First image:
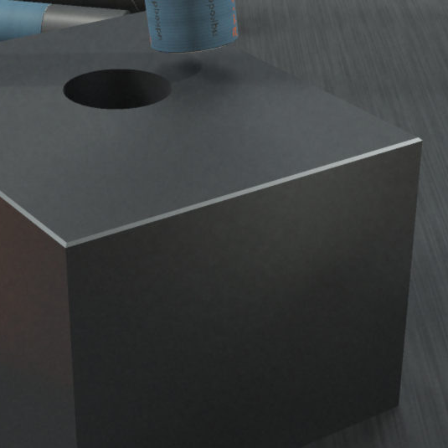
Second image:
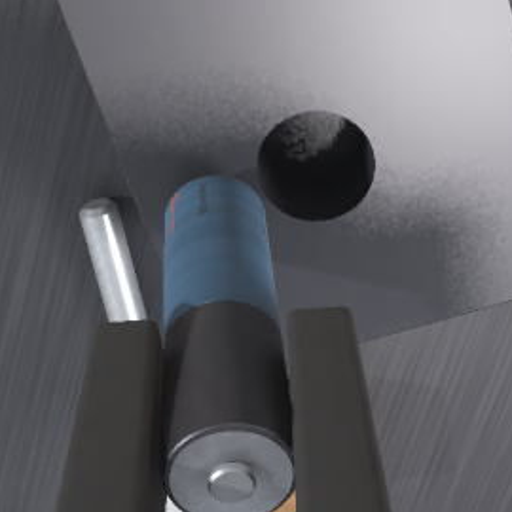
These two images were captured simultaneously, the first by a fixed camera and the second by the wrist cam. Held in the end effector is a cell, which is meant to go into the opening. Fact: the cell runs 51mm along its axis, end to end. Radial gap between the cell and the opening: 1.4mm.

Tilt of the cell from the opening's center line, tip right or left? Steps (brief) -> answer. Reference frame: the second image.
Tip at (214, 217)
50 mm back along its center line: (231, 478)
If it were straight, that would be at (189, 419)
The difference has a component of 41.8 px right
At about 9.8 px/mm, that's 41.8 / 9.8 = 4.3 mm
Its tail end leans asin(4.3 / 50) = 5° that way, so its tip points left
Final answer: Left

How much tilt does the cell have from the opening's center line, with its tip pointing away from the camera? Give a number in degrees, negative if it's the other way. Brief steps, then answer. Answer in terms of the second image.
If it were straight, the cell would be seen about 24° from end-on
It's seen about 33° from end-on
Its tail end leans 33 - 24 = 9° farther from the camera, so its tip points closer to the camera
Final answer: -9

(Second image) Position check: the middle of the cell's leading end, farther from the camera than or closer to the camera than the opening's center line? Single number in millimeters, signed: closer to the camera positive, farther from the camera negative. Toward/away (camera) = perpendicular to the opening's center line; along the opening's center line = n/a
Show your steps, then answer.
The second image: tip at (214, 217), opening at (315, 167)
The first image: tip at (195, 43), opening at (117, 88)
Let g be the gap along the axis, d the offset away from the second image's camera, and s the offset to the right in the second image
s ≈ -14.4 mm
In the second image it looks 5.8 mm out along the axis: 0.37 g + 0.92 d + 0.11 s = 5.8
In the first image it looks 7.0 mm out along the axis: 0.93 g + 0.36 d - 0.07 s = 7.0
Solving: g = 4.0 mm, d = 6.4 mm
Final answer: -6.4
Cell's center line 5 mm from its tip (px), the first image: (191, 12)
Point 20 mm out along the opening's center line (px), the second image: (321, 224)
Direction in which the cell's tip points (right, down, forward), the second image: [-0.07, -0.47, 0.88]
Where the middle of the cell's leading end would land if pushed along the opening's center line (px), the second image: (216, 206)
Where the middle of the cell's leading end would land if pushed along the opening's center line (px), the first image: (195, 65)

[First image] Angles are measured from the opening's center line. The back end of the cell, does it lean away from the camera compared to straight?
Yes

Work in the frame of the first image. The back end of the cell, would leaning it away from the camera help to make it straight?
No
